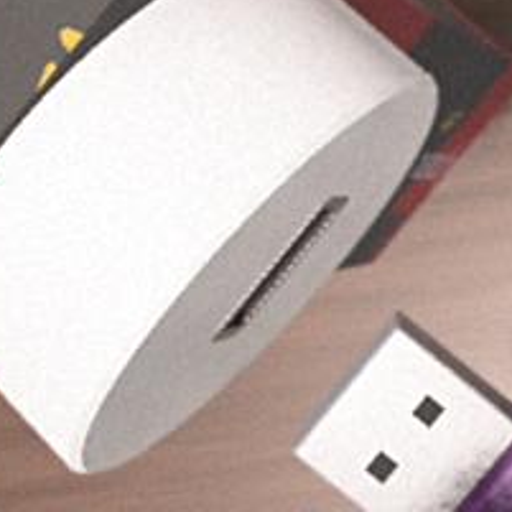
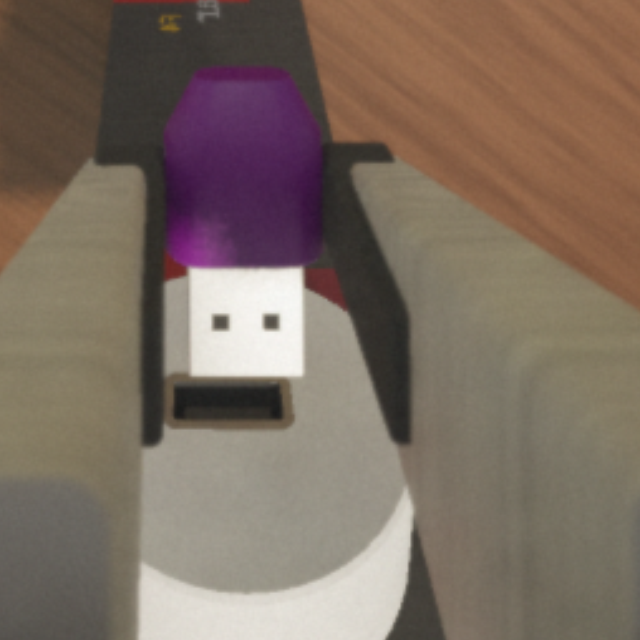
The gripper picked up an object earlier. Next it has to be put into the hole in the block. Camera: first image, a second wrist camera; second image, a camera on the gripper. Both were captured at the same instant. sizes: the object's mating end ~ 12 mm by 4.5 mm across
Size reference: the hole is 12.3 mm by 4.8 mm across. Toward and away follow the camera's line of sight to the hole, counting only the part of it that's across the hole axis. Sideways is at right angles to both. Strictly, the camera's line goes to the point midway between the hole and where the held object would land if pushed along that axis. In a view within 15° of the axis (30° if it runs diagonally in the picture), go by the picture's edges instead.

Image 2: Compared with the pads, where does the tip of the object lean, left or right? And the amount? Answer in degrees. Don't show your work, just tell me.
0°
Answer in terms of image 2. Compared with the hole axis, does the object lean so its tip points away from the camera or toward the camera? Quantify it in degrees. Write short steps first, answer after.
Tip at [245, 365]
30 mm back along its center line: [242, 79]
If it were straight, that would be at [248, 125]
The difference has a component of 59.1 px away from the camera
At about 6.07 px/mm, that's 59.1 / 6.07 = 9.7 mm
Its back end leans asin(9.7 / 30) = 19° that way, so its tip points toward the camera
=> toward, 19°
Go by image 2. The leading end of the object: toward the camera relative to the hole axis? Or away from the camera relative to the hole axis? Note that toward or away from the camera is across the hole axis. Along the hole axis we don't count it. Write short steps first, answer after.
Image 2: tip at [245, 365], hole at [227, 400]
Image 1: tip at [345, 378], hole at [281, 267]
Let g be the gap along the axis, d the offset away from image 2's camera, and s the offset to the right in image 2
s ≈ 1.9 mm
In image 2 it looks 3.2 mm out along the axis: 0.64 g + 0.76 d - 0.01 s = 3.2
In image 1 it looks 8.9 mm out along the axis: 0.98 g + 0.2 d + 0.04 s = 8.9
Solving: g = 9.8 mm, d = -4.0 mm
=> toward
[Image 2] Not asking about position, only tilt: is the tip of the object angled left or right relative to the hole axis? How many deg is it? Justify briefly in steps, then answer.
Tip at [245, 365]
30 mm back along its center line: [242, 79]
If it were straight, that would be at [248, 125]
The difference has a component of 6.1 px left
At about 9.85 px/mm, that's 6.1 / 9.85 = 0.6 mm
Its back end leans asin(0.6 / 30) = 1° that way, so its tip points right
=> right, 1°
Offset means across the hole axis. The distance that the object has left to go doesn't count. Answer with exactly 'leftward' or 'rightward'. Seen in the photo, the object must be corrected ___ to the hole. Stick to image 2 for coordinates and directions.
leftward
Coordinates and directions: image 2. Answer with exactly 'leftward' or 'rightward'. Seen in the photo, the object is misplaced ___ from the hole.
rightward
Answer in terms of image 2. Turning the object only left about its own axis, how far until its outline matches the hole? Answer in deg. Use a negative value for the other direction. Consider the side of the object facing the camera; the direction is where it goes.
+1
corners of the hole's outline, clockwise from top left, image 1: [323, 207], [339, 207], [242, 325], [221, 330]
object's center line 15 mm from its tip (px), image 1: [501, 505]
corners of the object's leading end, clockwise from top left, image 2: [188, 353], [299, 353], [305, 377], [189, 378]
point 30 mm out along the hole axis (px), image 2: [229, 180]
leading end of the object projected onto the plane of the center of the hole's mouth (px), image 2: [244, 435]
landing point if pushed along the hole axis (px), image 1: [251, 287]
